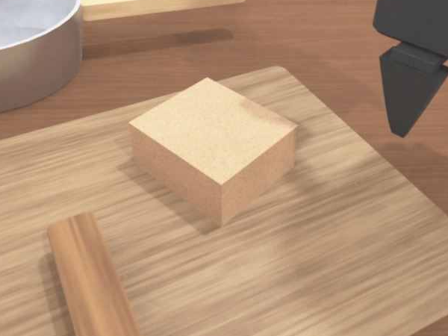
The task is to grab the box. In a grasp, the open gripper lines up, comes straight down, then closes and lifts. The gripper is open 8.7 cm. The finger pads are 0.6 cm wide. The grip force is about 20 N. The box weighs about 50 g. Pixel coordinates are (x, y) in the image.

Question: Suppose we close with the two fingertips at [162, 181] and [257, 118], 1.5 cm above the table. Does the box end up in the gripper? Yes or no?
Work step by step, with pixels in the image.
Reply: Way in: clear.
The fingers overlap it by 2.0 cm from their tips.
Width at the pads: 7.0 cm
Once gripped, the pads press on it head-on.
Weight: about 50 g
Center of mass: [213, 144], 0.1 cm horizontally from the middle of where it's gripped
The pads can hold that.
Answer: Yes
